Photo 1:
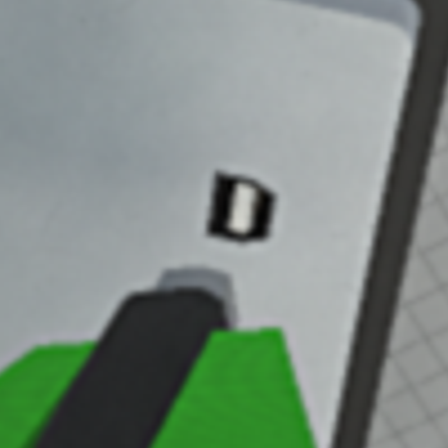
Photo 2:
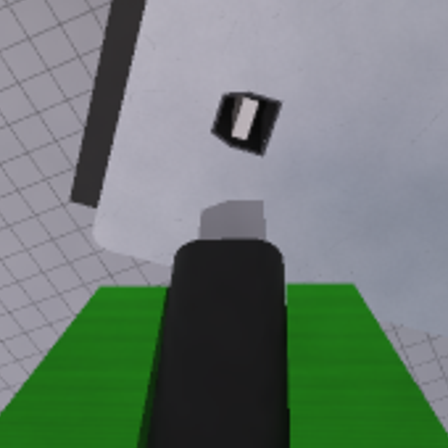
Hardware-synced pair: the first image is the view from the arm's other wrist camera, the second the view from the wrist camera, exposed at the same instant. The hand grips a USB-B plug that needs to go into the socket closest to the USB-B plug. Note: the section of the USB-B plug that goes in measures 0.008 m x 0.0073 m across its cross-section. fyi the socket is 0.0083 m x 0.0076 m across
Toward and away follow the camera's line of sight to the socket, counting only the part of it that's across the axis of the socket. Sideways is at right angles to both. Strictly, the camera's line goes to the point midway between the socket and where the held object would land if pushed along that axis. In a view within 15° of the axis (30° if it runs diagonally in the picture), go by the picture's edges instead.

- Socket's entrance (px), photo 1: (241, 210)
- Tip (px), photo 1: (203, 298)
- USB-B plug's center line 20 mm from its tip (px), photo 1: (162, 385)
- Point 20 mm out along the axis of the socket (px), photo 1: (212, 271)
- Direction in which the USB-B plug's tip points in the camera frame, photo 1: [-0.03, -0.29, 0.96]
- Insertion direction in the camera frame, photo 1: [-0.03, -0.29, 0.96]
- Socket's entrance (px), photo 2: (245, 121)
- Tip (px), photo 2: (233, 228)
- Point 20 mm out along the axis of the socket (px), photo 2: (241, 192)
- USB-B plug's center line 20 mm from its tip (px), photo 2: (228, 337)
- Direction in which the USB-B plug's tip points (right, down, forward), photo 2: [-0.02, -0.60, 0.80]
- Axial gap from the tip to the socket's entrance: 28.2 mm
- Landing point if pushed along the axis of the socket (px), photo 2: (240, 122)
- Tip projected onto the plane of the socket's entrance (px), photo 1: (246, 209)
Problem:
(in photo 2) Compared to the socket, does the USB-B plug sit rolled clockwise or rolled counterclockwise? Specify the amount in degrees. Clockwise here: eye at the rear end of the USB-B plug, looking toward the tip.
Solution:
19° counterclockwise
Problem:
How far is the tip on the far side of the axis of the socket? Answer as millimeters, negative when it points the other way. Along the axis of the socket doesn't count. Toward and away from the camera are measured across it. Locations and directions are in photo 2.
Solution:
0.2
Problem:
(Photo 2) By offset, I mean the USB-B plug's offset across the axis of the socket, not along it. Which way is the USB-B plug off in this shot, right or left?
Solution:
It's off to the left.
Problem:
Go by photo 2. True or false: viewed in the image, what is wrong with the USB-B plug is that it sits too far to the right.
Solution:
False
